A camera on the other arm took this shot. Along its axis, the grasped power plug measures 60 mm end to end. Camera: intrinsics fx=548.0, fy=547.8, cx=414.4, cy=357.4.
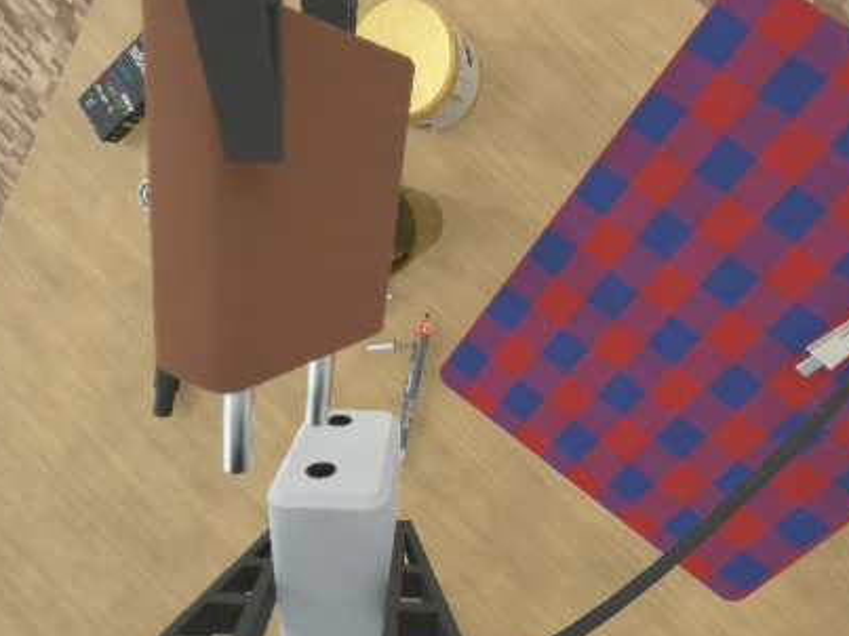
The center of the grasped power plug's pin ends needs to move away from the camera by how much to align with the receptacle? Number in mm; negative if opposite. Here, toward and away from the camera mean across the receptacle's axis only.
+11.9
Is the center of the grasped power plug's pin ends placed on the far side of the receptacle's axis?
no
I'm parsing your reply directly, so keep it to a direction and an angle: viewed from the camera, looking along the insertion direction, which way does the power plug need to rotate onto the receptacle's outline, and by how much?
counterclockwise 26.2°
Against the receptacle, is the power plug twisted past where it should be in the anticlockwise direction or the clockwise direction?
clockwise
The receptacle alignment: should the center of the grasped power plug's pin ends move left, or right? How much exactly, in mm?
right, 8.8 mm
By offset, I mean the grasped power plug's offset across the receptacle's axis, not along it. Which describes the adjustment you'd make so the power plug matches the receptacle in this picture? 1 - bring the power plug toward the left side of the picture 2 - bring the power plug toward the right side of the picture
2
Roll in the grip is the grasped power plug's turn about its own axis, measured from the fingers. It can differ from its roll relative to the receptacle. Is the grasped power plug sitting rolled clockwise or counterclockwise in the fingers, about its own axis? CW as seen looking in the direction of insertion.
clockwise
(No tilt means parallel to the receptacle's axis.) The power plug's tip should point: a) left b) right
b
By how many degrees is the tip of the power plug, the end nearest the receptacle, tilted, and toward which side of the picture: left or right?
6.6° to the left
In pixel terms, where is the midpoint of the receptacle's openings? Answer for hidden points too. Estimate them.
(331, 443)
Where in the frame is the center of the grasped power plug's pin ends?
(280, 443)
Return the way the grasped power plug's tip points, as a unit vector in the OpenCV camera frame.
[-0.14, 0.92, 0.36]
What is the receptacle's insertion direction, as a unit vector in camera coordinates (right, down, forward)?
[-0.02, 0.93, 0.35]
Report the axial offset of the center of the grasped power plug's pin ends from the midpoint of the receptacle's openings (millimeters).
7.5 mm
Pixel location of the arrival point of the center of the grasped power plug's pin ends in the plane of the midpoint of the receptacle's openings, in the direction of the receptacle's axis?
(283, 482)
